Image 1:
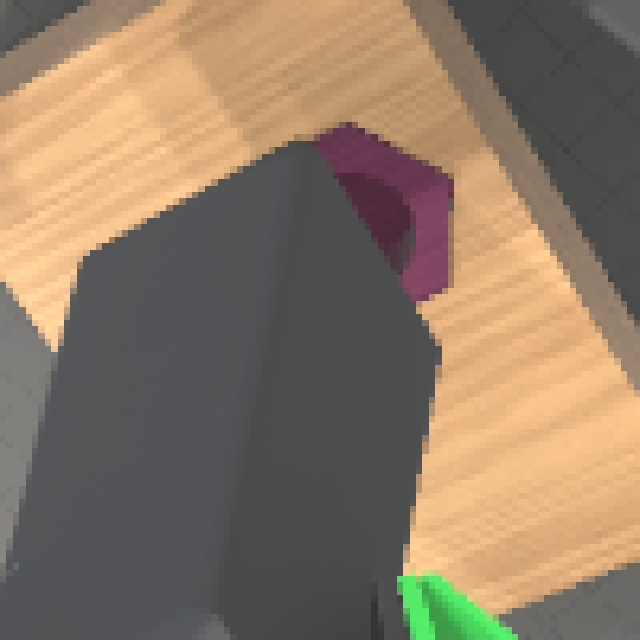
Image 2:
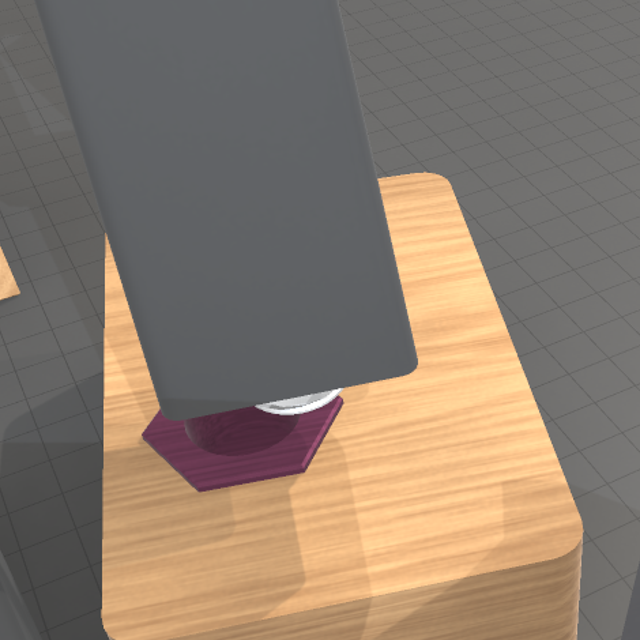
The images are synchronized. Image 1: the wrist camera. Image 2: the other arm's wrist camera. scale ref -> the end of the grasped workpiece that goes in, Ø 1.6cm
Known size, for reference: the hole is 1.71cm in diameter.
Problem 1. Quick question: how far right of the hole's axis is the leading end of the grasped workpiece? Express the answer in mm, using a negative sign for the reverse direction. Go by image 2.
8.6
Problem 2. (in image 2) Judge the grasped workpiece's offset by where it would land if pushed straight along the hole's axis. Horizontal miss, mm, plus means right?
8.6 mm
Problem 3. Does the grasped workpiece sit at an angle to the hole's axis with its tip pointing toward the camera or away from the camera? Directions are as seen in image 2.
Away
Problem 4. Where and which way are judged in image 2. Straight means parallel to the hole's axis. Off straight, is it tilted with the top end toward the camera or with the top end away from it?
Top toward
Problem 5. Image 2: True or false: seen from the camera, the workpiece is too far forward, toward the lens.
True
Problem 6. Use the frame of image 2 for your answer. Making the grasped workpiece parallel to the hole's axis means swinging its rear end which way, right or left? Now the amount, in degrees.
2 deg right
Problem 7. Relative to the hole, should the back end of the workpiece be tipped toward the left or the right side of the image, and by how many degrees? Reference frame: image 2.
Toward the right side, 2 degrees
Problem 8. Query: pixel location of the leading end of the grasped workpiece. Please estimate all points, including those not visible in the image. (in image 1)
[266, 272]
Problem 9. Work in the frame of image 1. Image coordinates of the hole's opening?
[347, 235]
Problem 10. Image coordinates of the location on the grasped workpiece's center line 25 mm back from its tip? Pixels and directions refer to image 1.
[248, 360]
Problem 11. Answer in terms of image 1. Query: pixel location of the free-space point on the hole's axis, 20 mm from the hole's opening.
[338, 306]
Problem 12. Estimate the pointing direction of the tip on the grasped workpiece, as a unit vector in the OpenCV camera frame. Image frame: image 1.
[0.17, -0.41, 0.90]
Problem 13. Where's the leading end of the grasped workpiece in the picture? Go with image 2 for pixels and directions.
[296, 377]
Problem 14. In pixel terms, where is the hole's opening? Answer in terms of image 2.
[243, 414]
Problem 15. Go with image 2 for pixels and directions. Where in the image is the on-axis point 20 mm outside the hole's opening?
[213, 307]
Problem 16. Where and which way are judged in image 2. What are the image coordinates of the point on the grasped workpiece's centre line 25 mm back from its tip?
[258, 232]
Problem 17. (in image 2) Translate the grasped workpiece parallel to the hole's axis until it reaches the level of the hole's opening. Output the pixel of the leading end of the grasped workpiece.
[305, 419]
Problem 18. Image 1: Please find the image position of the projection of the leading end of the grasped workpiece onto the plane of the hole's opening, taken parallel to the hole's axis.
[272, 244]
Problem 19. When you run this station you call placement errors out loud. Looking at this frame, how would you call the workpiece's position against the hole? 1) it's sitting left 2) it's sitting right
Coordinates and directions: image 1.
1
